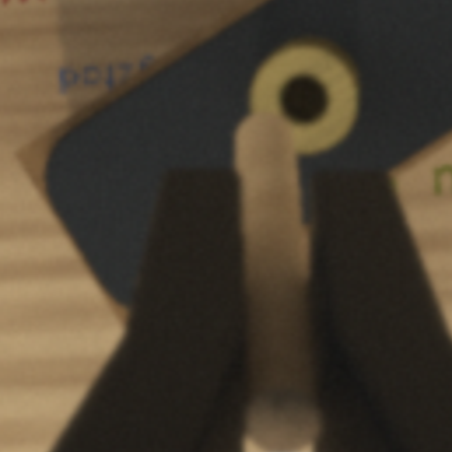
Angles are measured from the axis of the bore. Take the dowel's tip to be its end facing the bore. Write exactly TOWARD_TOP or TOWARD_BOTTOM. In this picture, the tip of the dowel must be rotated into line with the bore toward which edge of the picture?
TOWARD_BOTTOM
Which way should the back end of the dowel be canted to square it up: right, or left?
It should be canted left.
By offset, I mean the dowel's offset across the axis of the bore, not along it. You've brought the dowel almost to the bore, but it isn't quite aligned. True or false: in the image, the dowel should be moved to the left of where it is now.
False
